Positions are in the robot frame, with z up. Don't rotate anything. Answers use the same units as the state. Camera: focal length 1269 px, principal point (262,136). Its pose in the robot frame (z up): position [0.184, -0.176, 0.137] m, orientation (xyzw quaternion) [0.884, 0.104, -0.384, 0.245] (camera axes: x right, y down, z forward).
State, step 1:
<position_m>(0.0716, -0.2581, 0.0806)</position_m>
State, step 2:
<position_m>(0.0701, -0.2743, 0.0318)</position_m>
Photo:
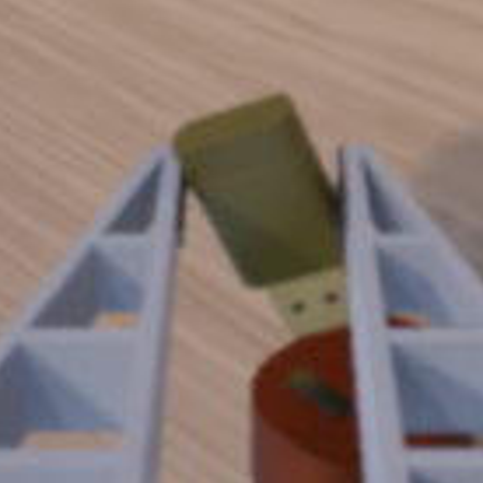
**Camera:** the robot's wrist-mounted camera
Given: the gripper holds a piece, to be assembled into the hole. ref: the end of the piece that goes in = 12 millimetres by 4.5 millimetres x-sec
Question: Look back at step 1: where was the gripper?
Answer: (0.0716, -0.2581, 0.0806)
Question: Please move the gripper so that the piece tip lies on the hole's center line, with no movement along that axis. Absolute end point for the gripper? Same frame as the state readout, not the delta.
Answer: (0.0701, -0.2743, 0.0333)
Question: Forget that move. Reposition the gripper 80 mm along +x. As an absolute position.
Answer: (0.1501, -0.2743, 0.0318)
